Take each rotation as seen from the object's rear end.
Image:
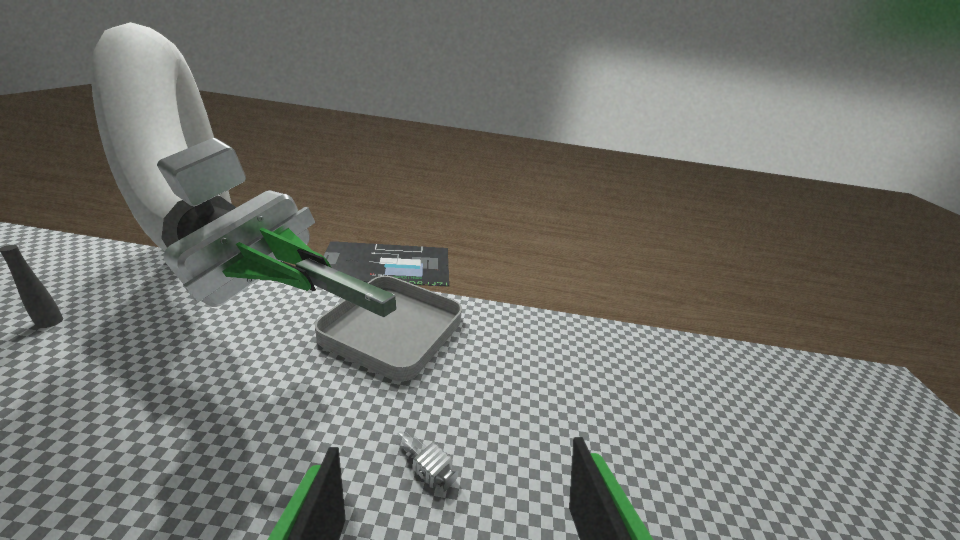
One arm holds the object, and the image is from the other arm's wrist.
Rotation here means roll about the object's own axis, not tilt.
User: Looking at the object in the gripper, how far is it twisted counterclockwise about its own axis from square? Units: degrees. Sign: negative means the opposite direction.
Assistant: 15
